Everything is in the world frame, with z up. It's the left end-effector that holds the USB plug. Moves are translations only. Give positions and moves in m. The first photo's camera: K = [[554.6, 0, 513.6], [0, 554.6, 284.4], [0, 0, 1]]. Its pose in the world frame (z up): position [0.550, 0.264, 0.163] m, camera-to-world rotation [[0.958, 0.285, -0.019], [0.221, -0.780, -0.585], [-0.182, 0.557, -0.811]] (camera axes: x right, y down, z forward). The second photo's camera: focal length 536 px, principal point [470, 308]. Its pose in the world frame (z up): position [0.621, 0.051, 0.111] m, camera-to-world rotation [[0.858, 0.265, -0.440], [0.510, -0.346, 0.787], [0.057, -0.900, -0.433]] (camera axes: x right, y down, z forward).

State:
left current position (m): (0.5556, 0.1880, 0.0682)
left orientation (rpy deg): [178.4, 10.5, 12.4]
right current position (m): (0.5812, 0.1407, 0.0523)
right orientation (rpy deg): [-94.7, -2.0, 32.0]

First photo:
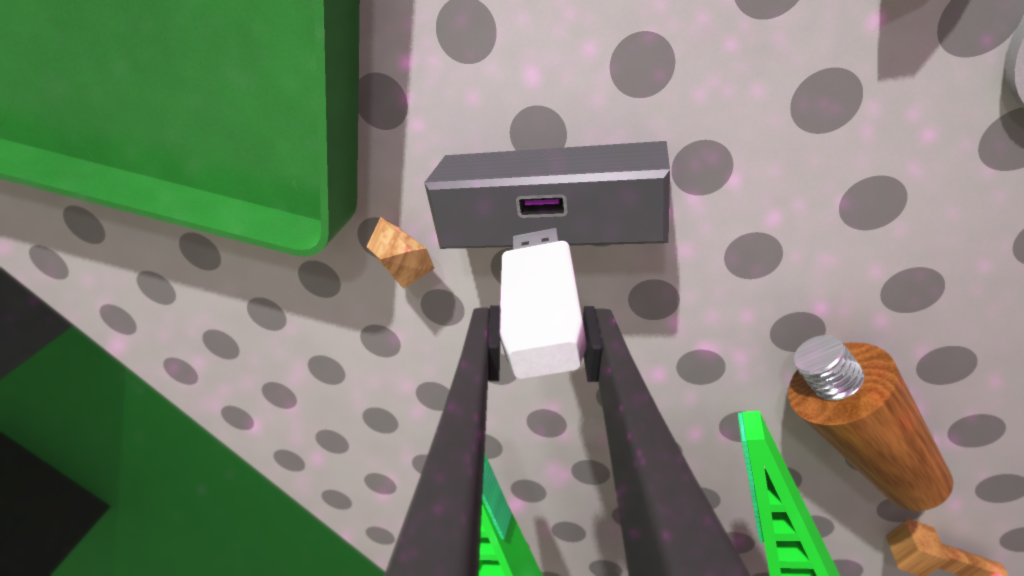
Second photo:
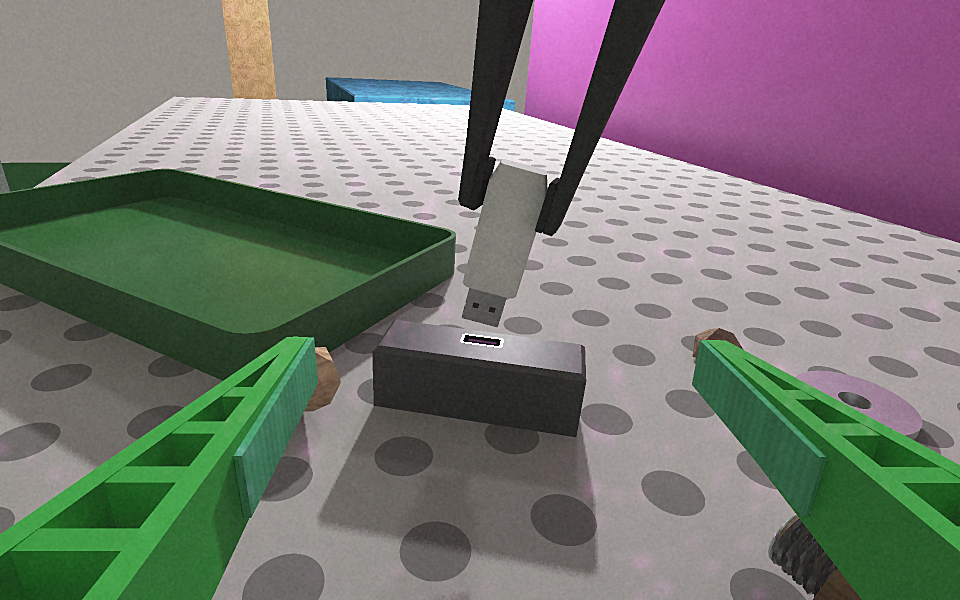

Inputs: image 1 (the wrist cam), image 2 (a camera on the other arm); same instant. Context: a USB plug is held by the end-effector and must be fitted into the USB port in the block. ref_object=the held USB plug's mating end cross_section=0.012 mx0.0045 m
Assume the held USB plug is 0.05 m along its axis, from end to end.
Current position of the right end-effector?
(0.5812, 0.1407, 0.0523)
